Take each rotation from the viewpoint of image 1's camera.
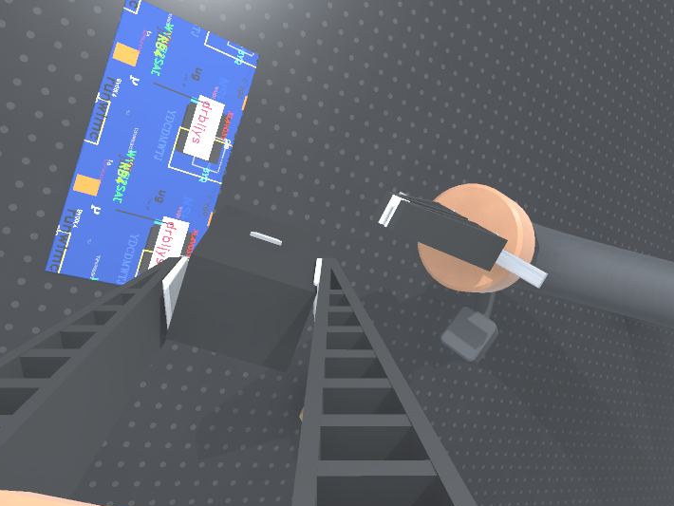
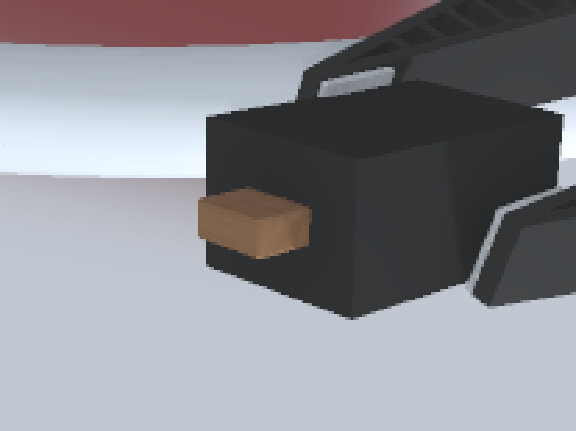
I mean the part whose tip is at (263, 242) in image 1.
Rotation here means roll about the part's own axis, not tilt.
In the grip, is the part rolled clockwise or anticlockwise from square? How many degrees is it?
clockwise, 20°
